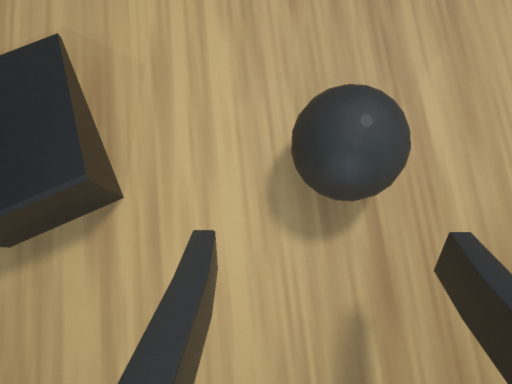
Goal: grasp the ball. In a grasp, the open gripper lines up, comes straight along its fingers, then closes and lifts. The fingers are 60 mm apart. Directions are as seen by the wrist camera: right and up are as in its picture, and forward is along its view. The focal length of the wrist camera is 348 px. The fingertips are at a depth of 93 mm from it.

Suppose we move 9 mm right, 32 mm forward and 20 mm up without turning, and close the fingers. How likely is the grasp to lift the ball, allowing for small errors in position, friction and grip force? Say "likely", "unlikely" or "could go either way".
could go either way

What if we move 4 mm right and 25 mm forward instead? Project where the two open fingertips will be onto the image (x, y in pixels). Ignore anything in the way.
(237, 238) and (415, 239)

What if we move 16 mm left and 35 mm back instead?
(97, 286) and (454, 288)
